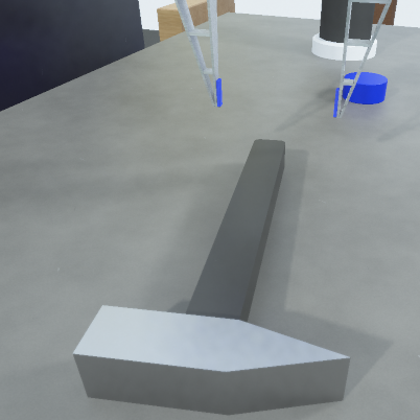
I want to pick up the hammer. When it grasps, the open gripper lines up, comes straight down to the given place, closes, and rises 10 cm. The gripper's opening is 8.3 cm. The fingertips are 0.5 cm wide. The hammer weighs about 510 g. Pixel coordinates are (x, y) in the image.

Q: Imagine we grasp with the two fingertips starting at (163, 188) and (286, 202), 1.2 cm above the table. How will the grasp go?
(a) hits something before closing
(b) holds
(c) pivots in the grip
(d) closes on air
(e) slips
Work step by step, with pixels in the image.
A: Way in: clear.
The fingers overlap it by 0.8 cm from their tips.
Width at the pads: 2.5 cm
Once gripped, the pads press on it about 10° from head-on.
Weight: about 510 g
Center of mass: (201, 339), 12.4 cm horizontally from the middle of where it's gripped
That's more twist than the pads can resist.
Answer: c
